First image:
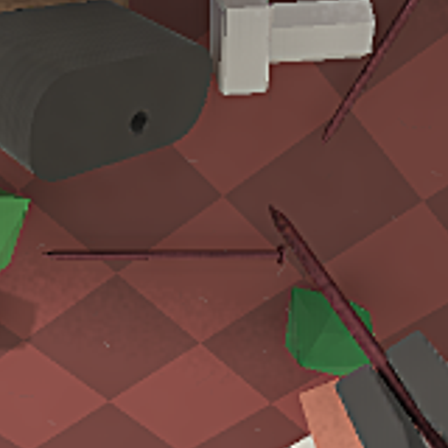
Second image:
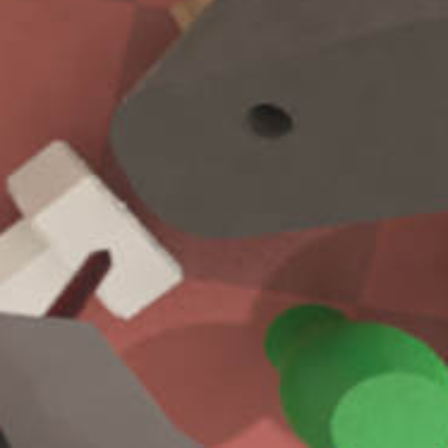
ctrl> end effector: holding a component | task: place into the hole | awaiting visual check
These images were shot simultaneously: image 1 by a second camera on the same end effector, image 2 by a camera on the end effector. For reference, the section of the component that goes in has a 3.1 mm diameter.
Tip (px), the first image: [269, 205]
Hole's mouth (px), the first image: [140, 122]
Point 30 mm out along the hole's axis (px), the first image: [239, 184]
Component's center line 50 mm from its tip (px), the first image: [418, 414]
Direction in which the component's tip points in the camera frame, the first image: [-0.37, -0.72, 0.59]
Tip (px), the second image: [108, 250]
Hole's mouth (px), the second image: [267, 123]
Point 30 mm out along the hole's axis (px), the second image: [178, 245]
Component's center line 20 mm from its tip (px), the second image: [67, 307]
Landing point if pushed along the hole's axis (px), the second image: [218, 107]
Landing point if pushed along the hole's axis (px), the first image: [152, 132]
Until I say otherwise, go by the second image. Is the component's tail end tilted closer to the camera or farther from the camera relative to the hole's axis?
Closer
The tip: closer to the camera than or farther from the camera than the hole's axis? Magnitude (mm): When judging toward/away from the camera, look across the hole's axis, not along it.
Farther, 1.7 mm
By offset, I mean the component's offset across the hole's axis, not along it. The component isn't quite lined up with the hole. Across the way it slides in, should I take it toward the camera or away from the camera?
toward
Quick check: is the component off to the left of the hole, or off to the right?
It's off to the left.
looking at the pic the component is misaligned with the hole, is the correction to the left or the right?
to the right
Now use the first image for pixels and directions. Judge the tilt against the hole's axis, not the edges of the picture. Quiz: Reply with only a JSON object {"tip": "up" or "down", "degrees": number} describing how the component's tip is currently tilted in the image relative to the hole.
{"tip": "up", "degrees": 19}
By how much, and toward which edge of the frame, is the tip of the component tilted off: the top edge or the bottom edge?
19° toward the top edge
